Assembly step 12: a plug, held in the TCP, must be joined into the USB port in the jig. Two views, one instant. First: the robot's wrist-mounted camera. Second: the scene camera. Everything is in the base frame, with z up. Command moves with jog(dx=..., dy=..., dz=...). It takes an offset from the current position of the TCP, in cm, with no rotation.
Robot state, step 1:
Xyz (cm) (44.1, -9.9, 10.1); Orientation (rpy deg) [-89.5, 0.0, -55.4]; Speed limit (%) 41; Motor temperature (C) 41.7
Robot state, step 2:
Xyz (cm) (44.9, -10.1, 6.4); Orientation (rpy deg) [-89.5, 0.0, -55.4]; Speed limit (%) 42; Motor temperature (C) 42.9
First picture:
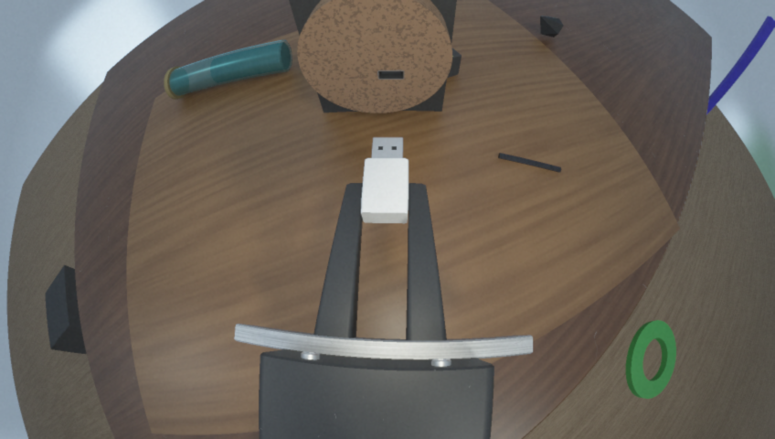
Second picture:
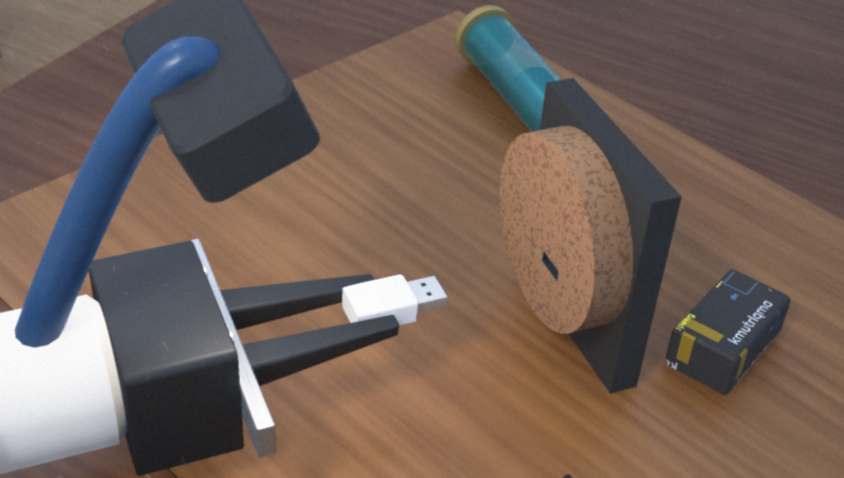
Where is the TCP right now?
(44.9, -10.1, 6.4)
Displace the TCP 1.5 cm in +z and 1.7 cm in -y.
jog(dx=0.0, dy=-1.7, dz=1.5)
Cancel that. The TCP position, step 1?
(44.1, -9.9, 10.1)
